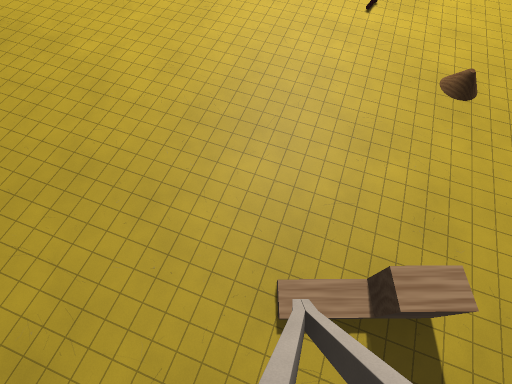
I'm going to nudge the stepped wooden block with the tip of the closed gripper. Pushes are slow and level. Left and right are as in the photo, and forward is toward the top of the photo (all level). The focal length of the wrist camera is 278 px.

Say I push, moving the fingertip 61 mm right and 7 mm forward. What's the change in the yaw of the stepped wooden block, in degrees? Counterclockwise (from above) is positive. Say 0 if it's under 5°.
0
